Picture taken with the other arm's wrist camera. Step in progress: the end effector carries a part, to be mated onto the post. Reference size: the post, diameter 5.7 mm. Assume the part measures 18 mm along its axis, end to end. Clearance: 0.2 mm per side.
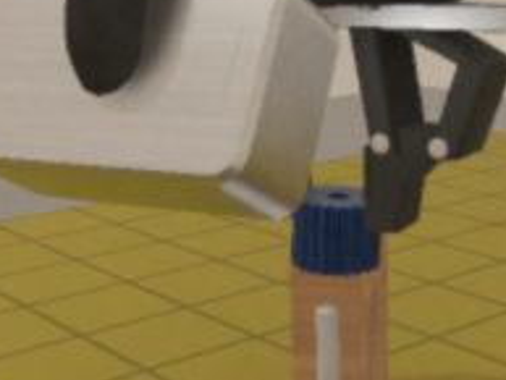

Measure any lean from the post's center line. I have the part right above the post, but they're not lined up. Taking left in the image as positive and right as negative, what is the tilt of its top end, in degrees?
-3°
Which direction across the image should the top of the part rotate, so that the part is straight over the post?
Left
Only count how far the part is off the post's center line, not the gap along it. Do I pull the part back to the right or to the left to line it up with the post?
left
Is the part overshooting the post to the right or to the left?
right
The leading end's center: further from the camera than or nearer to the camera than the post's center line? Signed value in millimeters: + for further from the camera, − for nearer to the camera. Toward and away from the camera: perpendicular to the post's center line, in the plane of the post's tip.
3.6
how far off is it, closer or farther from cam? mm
farther, 3.6 mm
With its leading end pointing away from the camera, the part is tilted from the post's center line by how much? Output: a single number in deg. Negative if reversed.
2
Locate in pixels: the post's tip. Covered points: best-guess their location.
(327, 308)
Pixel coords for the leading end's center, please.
(335, 262)
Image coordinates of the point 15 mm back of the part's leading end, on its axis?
(337, 206)
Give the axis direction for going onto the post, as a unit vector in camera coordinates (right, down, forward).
[0.01, 0.97, 0.24]
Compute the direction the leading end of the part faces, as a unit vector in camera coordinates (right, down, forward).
[-0.04, 0.96, 0.26]
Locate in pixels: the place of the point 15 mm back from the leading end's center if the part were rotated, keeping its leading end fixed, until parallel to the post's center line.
(334, 206)
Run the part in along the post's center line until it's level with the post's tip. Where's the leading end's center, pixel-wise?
(336, 303)
